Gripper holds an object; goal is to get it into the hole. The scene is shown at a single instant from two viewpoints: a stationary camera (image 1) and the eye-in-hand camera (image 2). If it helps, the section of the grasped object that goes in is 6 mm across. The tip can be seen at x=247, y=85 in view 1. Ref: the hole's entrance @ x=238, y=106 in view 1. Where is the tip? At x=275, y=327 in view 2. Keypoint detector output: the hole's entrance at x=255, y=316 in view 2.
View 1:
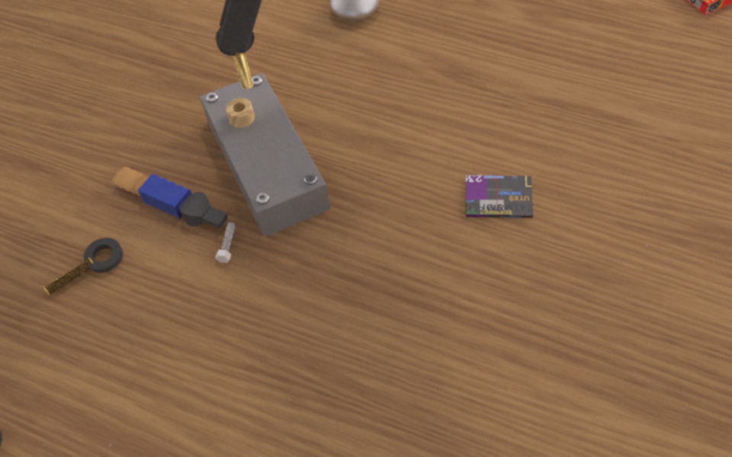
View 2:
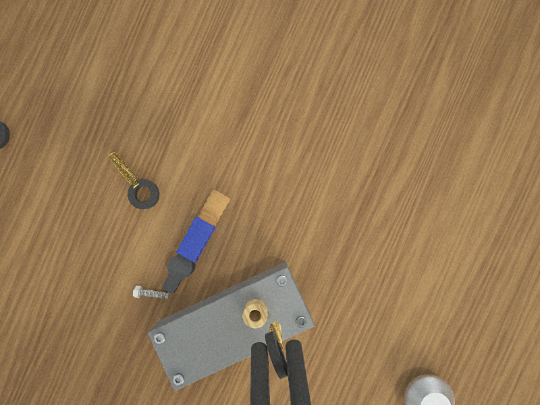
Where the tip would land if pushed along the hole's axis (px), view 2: x=275, y=324
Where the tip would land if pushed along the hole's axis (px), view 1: x=248, y=91
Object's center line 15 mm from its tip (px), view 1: x=241, y=63
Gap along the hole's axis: 4 mm
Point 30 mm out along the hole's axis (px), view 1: x=226, y=63

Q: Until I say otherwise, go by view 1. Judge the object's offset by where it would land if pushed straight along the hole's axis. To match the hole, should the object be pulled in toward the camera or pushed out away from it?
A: Pulled in

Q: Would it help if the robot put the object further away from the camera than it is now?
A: No
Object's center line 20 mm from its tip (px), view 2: x=276, y=343
